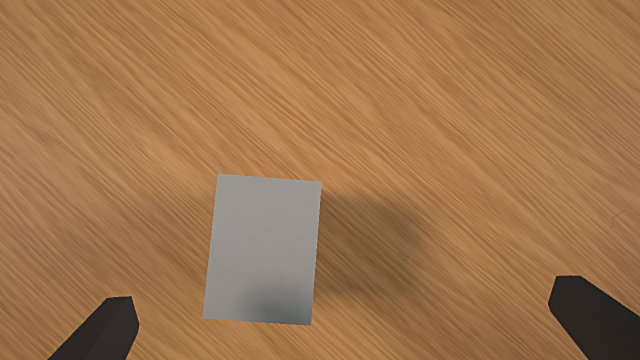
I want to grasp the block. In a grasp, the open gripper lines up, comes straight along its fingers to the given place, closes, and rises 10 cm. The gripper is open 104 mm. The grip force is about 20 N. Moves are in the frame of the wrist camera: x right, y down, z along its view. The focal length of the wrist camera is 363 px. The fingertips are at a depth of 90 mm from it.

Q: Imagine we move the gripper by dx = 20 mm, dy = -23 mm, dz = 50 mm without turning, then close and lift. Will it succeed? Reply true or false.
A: false

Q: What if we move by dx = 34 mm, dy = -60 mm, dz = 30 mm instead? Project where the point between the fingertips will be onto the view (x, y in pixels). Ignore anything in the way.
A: [445, 89]

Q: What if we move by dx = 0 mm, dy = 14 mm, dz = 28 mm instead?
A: [341, 315]

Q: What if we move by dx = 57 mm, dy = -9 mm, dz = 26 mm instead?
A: [522, 244]

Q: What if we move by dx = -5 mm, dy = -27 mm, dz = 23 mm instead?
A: [328, 189]

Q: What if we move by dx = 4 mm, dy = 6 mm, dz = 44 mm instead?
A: [350, 275]

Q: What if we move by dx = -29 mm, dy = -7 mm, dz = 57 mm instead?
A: [266, 235]

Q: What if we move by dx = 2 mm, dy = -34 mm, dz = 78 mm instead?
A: [338, 170]
